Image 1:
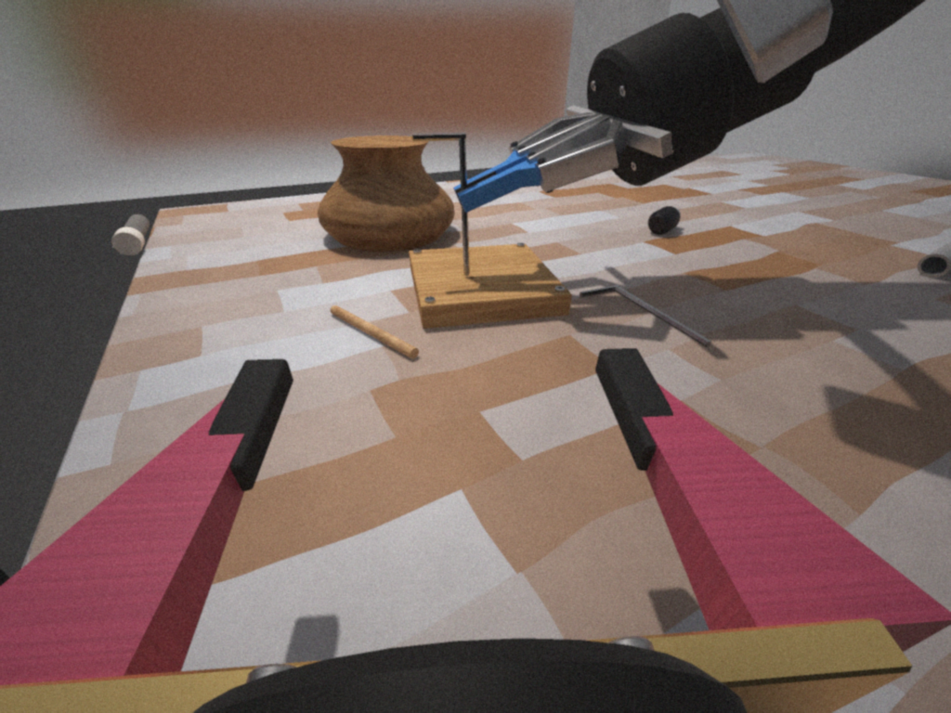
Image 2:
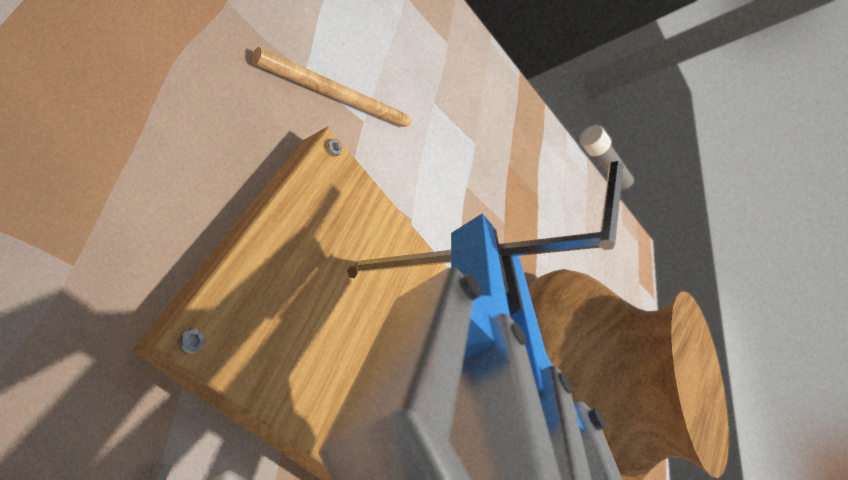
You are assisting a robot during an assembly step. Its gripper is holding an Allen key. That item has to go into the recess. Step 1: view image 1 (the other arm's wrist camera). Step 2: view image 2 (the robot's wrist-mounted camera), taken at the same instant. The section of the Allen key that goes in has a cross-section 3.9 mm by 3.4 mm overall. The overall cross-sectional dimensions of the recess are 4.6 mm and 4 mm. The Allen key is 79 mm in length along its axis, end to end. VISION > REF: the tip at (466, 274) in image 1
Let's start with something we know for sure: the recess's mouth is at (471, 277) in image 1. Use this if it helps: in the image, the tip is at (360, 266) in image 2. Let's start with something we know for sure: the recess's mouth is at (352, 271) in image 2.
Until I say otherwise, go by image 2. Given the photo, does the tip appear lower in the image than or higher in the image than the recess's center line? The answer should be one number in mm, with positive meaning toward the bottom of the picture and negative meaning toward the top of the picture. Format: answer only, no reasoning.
-1.1

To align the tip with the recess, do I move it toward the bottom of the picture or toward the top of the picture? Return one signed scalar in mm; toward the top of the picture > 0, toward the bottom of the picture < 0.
-1.1

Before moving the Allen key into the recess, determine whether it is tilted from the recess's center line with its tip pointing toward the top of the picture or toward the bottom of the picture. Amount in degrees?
Up, 6°

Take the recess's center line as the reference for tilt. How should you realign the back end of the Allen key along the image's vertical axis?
Tilt it up

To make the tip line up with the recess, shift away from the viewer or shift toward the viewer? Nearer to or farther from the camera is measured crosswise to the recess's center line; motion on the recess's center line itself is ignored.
Toward

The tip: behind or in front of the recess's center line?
Behind

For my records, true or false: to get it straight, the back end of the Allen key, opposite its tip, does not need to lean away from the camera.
True
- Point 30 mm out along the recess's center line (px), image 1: (471, 229)
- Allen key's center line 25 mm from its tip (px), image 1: (465, 233)
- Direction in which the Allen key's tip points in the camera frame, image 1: [0.02, 0.91, 0.41]
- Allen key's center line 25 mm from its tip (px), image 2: (425, 259)
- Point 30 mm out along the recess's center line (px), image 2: (423, 253)
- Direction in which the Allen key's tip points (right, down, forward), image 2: [-0.83, 0.11, 0.55]
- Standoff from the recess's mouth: 1.4 mm
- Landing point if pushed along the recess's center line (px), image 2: (357, 267)
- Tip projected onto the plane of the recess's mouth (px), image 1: (466, 277)

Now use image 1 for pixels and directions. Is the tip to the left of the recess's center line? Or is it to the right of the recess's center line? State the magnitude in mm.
Left, 3.0 mm
